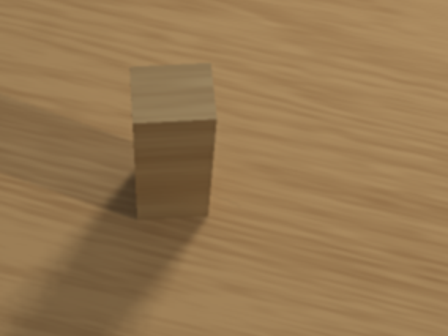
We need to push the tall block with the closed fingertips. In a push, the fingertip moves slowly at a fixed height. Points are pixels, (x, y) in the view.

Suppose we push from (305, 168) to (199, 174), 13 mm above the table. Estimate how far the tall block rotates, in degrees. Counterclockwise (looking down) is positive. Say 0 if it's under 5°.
0
